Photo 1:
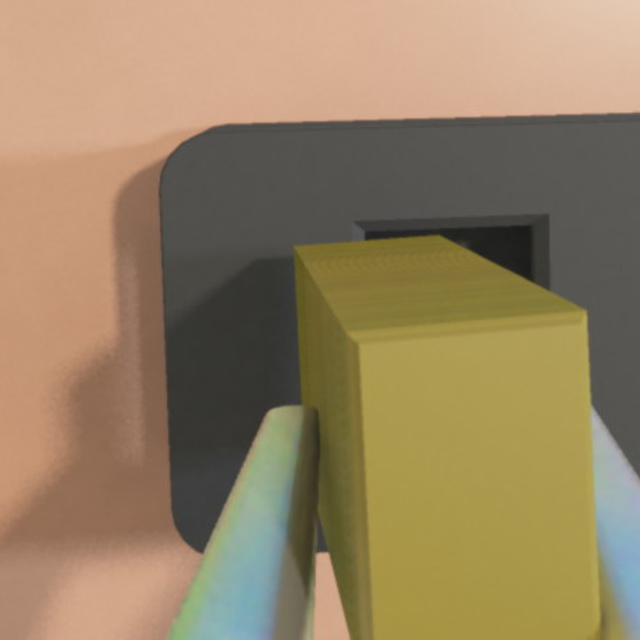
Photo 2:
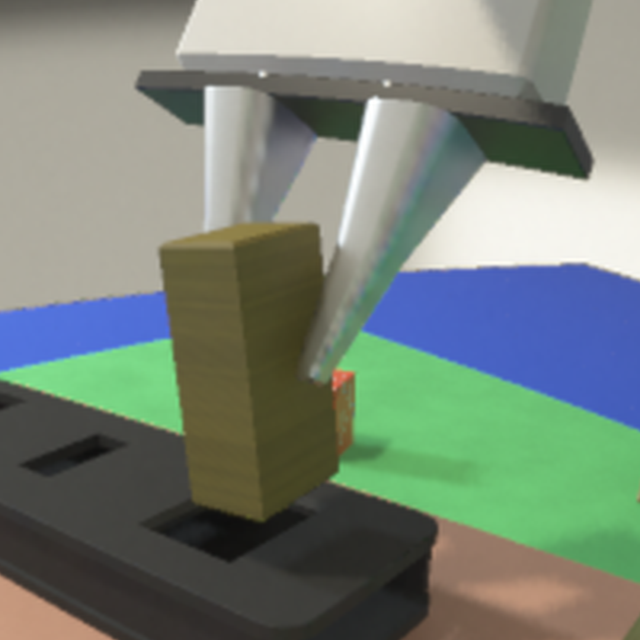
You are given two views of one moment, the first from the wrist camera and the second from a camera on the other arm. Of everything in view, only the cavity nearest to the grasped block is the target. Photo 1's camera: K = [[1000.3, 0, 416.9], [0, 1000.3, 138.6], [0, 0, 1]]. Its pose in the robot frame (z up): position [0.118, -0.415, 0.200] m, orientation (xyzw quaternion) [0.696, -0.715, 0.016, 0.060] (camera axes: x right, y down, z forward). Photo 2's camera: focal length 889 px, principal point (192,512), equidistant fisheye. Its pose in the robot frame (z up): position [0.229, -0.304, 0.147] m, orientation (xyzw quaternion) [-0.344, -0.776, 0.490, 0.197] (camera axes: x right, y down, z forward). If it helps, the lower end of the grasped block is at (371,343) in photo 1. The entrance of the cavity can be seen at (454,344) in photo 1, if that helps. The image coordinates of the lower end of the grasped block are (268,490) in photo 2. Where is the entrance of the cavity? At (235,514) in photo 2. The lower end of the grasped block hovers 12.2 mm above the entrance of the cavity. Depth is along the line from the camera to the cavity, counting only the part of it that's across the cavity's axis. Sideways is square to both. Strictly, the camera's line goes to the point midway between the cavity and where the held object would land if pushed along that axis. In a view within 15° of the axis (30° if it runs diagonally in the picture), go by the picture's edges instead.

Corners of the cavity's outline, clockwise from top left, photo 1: (365,233), (536,226), (540,451), (371,462)
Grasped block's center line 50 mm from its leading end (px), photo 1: (449,457)
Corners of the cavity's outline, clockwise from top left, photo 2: (147,523), (241,478), (320,505), (229,557)
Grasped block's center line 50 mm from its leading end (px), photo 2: (246,282)
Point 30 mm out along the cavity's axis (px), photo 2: (234,403)
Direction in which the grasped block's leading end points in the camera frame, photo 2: [0.12, 0.90, 0.41]
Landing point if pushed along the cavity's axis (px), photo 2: (267,536)
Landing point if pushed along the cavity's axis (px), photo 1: (366,323)
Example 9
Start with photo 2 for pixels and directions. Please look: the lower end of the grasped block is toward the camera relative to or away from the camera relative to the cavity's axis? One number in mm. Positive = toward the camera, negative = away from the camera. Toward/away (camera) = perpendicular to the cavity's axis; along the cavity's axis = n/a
11.9
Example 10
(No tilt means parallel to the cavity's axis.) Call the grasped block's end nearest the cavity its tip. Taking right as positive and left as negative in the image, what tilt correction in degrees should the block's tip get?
-5.4°
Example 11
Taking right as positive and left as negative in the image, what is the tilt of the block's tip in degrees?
5.4°
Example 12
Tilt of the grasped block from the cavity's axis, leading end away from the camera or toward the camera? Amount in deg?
Toward, 1.3 deg
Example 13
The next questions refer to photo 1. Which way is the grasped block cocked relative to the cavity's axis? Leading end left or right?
Left
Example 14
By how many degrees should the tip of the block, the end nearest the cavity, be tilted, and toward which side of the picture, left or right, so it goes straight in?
5.5° to the right
